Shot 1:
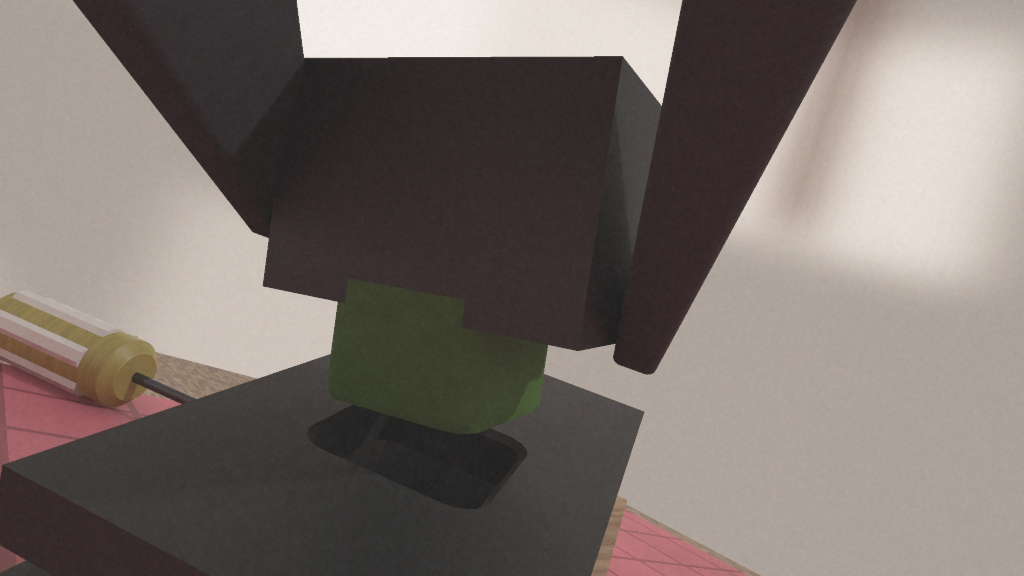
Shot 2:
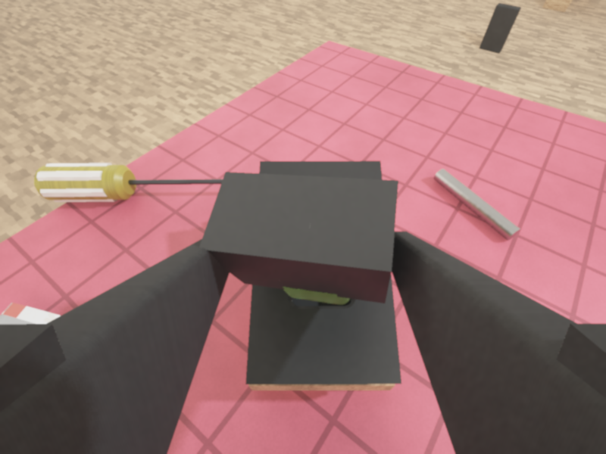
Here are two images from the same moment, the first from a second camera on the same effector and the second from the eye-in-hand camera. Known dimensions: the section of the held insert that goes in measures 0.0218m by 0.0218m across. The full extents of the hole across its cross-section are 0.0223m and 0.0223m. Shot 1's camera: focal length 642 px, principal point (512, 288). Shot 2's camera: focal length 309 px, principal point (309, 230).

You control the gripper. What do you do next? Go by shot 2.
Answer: Tilt the held insert's tail end 10° right and 5° down in the image, pivoting on its tip. Roll it 10° counterclockwise, as seen from its tail end. Then guide it straight in.
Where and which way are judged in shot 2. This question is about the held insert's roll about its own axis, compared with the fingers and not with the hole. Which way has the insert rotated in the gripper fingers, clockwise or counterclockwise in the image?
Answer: Clockwise
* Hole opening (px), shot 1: (425, 441)
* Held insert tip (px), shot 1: (436, 402)
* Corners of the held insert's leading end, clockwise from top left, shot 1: (320, 395), (415, 377), (540, 409), (466, 437)
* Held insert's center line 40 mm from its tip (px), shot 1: (480, 93)
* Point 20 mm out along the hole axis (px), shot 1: (466, 297)
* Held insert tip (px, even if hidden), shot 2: (322, 270)
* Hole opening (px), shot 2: (321, 274)
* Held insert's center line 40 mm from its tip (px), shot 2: (298, 216)
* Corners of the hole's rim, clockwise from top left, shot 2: (291, 245), (350, 245), (353, 305), (290, 305)
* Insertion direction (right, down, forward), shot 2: [0.00, 0.35, 0.94]
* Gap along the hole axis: 5.6 mm
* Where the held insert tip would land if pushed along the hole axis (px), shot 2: (321, 274)
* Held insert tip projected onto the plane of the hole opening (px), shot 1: (425, 441)
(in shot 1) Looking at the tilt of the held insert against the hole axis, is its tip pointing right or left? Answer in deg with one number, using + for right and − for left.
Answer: 8
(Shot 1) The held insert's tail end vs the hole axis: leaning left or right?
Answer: Left
